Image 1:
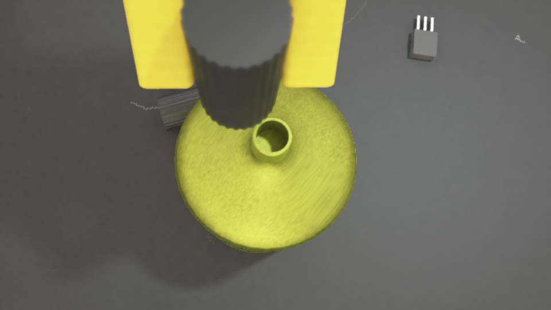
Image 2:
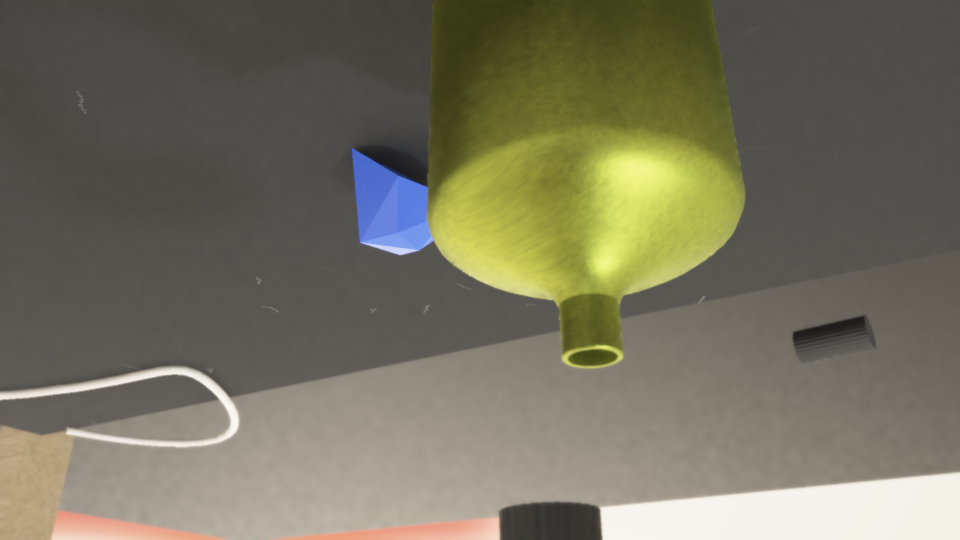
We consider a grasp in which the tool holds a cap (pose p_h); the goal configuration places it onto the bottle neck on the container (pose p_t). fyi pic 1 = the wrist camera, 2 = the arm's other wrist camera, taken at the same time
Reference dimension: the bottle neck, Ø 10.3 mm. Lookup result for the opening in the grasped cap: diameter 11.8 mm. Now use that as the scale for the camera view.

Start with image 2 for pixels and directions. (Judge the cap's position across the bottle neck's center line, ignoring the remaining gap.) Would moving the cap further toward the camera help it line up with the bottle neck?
No

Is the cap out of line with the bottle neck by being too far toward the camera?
Yes

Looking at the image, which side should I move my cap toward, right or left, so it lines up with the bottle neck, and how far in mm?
Right, 8.2 mm

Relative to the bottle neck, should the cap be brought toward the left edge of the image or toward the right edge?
It should be brought toward the right edge.

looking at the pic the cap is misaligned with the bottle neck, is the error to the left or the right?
to the left
